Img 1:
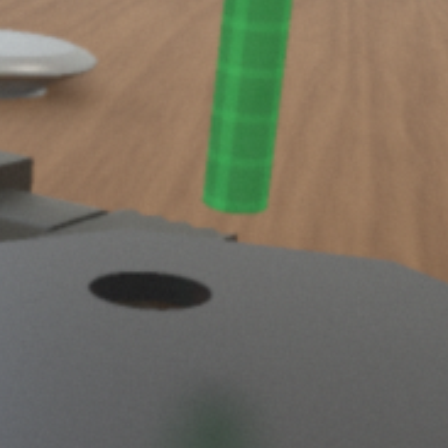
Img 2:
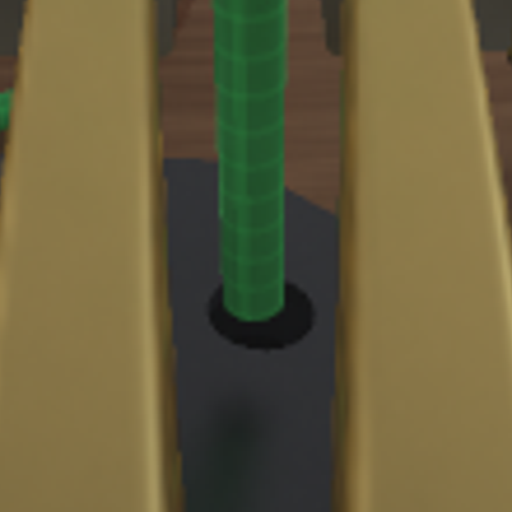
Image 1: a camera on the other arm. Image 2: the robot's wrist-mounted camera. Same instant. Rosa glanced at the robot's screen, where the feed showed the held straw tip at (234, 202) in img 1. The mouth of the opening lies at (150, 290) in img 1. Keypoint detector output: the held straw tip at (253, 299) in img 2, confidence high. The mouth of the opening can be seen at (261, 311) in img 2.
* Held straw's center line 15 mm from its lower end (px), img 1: (246, 102)
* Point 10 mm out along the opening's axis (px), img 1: (155, 225)
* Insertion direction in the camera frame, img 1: [-0.10, 0.97, 0.24]
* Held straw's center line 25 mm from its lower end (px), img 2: (251, 188)
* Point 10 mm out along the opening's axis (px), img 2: (266, 272)
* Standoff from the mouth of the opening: 15.9 mm
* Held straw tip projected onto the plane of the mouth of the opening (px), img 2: (246, 362)
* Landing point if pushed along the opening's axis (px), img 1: (225, 307)
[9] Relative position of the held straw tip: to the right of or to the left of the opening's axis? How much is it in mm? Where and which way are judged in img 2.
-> 1.6 mm left
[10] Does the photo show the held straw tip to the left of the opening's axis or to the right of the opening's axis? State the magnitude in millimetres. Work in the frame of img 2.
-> 1.6 mm left
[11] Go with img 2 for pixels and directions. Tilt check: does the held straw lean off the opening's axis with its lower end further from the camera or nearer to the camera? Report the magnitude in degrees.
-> 3° further
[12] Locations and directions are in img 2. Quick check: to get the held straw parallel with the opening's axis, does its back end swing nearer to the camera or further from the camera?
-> Further
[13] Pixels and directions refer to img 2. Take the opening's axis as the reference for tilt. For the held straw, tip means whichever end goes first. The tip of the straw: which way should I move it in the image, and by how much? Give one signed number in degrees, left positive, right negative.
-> 5°
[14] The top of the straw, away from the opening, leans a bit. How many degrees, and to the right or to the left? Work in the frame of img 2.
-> 5° to the left
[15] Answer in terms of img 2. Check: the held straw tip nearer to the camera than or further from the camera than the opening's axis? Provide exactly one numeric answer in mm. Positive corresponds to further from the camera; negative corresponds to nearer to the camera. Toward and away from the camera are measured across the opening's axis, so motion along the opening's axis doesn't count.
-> -12.4
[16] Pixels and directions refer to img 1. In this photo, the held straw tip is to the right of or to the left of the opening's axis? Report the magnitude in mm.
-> 11.2 mm right
